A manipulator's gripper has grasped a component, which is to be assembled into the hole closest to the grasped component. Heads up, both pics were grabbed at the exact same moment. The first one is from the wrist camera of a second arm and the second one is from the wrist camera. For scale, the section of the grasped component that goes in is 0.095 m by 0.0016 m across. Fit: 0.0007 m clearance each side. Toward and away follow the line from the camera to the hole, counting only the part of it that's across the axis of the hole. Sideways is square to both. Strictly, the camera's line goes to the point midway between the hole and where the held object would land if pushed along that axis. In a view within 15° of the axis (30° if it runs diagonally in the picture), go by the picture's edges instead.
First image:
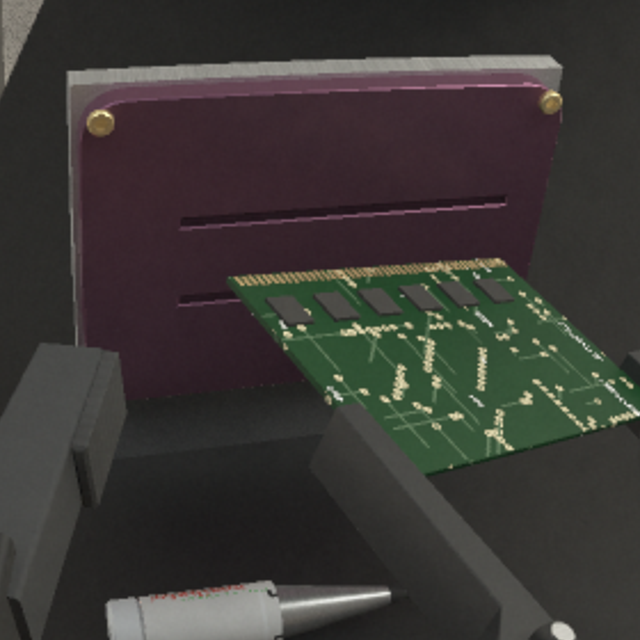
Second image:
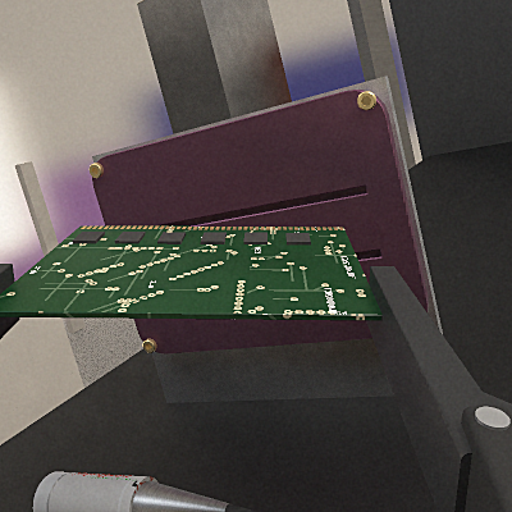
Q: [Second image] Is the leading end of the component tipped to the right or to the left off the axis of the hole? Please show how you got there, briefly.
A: Leading end at (211, 228)
50 mm back along its center line: (190, 285)
If it were straight, that would be at (132, 277)
The difference has a component of 53.4 px to the right
At about 3.26 px/mm, that's 53.4 / 3.26 = 16.4 mm
Its rear end leans asin(16.4 / 50) = 19° that way, so its leading end points to the left
So: left

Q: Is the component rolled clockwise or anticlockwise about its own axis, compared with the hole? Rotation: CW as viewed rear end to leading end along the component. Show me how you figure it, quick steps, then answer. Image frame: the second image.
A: Across its leading end, its midline runs from (87, 227) to (336, 229)
Matched to the hole, that would run from (95, 258) to (333, 196)
So it's rolled about 16° clockwise
So: clockwise

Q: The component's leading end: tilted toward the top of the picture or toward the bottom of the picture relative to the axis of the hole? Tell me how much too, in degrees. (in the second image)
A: up, 1°

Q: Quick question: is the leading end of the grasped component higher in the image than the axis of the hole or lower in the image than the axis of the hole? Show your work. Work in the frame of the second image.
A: Leading end at (211, 228), hole at (251, 211)
Gap along the axis ≈ 31.6 mm
Pushed straight in, it lands at (244, 207)
Its miss has a component of 2.9 px toward the top of the picture
Scale that way ≈ 2.32 px/mm
Offset = 2.9 / 2.32 = 1.2 mm
So: higher

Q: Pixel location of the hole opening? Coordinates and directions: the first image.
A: (350, 211)

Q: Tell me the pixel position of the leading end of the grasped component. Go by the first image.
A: (377, 268)

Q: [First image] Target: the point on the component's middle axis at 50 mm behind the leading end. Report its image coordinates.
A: (500, 393)

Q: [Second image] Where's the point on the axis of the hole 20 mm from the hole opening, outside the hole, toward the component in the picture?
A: (232, 224)

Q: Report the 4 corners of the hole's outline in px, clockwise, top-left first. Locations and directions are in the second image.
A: (157, 226), (362, 186), (363, 194), (159, 232)

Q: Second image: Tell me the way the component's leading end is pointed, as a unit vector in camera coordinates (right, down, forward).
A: [0.02, -0.26, 0.96]

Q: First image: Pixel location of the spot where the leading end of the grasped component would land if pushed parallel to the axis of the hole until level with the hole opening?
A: (341, 205)

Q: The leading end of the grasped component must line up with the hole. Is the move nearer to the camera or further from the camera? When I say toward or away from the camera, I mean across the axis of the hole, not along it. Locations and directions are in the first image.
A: further
